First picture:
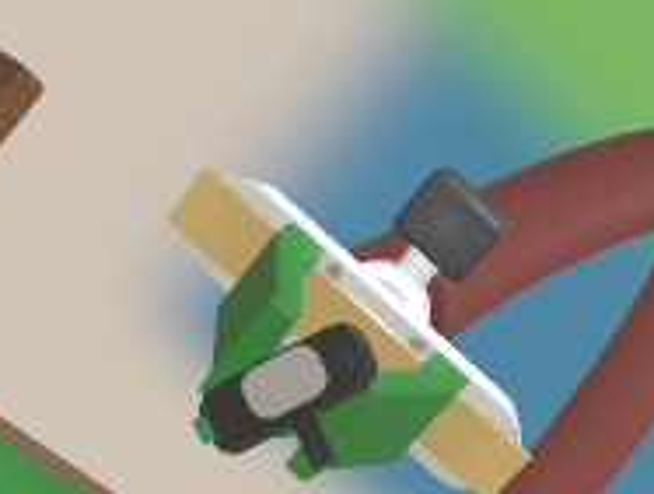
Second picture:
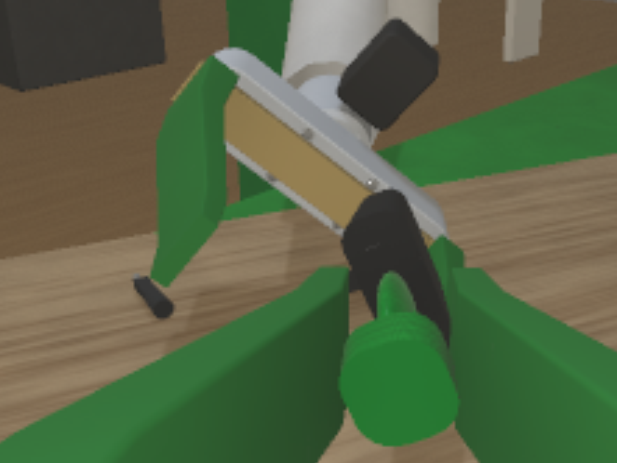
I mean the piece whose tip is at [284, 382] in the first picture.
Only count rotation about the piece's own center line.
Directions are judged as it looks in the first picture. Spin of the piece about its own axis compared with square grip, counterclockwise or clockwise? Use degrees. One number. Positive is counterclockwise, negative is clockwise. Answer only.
-22.2
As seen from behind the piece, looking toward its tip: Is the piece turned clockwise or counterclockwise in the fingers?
Counterclockwise
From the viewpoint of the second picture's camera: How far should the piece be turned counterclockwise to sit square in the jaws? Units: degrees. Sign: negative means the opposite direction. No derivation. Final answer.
-22.2
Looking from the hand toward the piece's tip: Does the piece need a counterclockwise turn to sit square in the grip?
No
